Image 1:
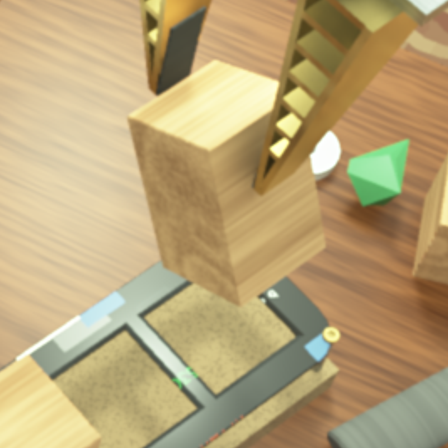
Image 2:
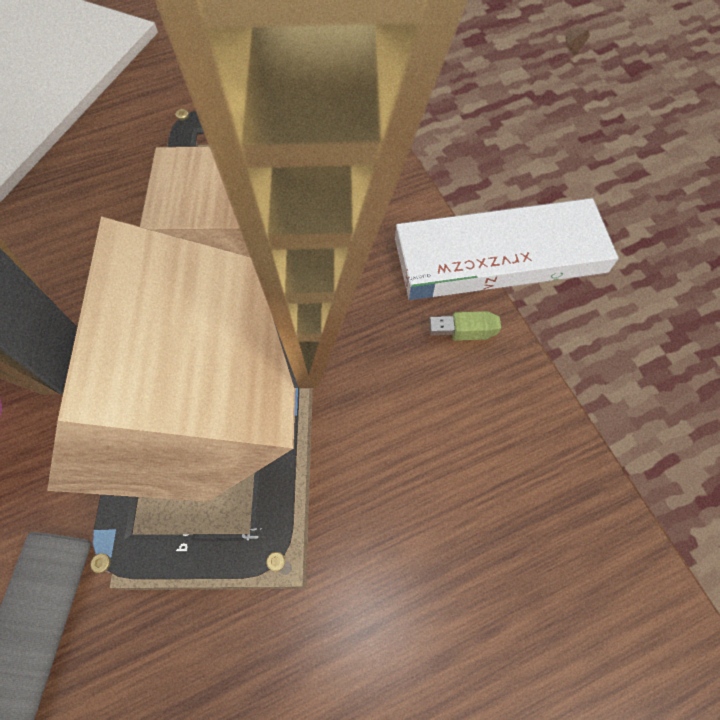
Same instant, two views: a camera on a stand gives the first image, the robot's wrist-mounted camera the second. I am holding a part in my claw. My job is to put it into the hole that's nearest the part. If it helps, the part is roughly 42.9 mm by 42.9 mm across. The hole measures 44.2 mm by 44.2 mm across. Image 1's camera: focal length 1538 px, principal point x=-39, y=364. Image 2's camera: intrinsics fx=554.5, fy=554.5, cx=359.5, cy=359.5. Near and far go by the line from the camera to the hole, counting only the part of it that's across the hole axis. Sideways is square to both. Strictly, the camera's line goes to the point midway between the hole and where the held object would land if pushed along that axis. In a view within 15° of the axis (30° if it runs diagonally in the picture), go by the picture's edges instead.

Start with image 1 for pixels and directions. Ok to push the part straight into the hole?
Not yet. Swing the part's back end 24° right and 17° toward the camera, pivoting on its tip. Shift the part 0.23 cm away from the camera. Then slide it straight in.
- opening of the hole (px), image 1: x=220, y=325
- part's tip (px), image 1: x=243, y=258
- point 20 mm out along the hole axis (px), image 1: x=228, y=300
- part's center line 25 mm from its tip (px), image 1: x=232, y=203
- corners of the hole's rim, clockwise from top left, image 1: x=143, y=315, x=224, y=260, x=297, y=334, x=216, y=393
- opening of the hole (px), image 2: x=196, y=474
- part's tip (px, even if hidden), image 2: x=143, y=424
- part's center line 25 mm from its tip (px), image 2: x=158, y=398
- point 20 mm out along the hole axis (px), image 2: x=181, y=461
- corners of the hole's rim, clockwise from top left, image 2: x=148, y=421, x=257, y=420, x=249, y=533, x=130, y=534
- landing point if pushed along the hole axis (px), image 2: x=194, y=469
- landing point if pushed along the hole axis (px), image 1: x=218, y=329
